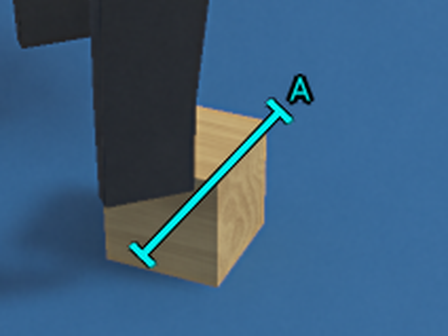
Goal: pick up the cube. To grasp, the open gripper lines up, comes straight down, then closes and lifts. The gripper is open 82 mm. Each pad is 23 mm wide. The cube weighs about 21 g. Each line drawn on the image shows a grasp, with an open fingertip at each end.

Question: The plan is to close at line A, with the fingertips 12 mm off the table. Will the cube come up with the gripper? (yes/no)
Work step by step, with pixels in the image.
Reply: Open fingertips: [142, 255] and [279, 111]
Way in: clear.
The fingers overlap it by 21 mm from their tips.
Width at the pads: 32 mm
Once gripped, the pads press on it head-on.
Weight: about 21 g
Center of mass: [185, 190], 1 mm horizontally from the middle of where it's gripped
The pads can hold that.
Answer: yes
